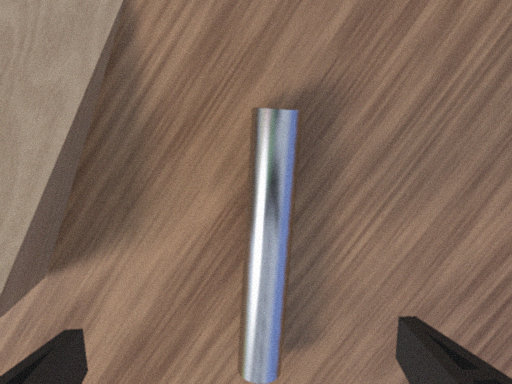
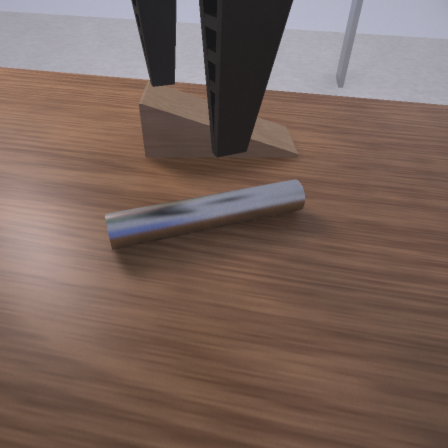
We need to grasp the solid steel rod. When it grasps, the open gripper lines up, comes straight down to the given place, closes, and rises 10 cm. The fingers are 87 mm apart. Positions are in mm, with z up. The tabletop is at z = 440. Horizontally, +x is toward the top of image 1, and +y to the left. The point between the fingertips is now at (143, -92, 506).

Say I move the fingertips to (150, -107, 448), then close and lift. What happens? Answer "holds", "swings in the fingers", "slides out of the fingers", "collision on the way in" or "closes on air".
holds

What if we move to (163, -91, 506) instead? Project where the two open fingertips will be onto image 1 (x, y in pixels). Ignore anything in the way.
(73, 284) and (398, 273)
